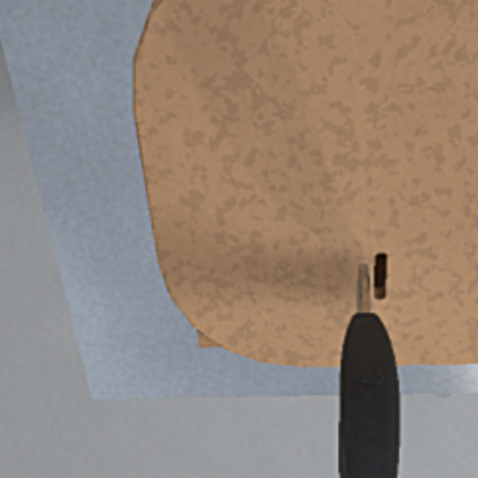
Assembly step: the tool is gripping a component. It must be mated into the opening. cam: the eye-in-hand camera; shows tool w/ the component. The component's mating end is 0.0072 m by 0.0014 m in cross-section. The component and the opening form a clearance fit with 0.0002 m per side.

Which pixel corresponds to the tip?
[362, 285]
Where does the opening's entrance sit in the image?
[380, 276]
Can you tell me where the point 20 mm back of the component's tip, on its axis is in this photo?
[366, 385]
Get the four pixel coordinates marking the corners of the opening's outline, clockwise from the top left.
[374, 252], [388, 252], [386, 299], [373, 299]
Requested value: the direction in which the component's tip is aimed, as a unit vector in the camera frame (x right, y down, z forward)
[0.01, -0.69, 0.72]
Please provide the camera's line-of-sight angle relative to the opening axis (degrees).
34.6
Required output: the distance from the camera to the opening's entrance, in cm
12.1 cm
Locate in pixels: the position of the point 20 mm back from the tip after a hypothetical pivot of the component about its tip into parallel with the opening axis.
[370, 385]
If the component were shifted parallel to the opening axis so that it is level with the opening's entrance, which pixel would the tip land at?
[362, 279]
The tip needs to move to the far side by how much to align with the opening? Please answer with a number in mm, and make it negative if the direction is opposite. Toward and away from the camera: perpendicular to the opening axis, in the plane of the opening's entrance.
0
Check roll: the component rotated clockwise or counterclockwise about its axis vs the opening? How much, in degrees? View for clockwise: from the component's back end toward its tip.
0.5° clockwise
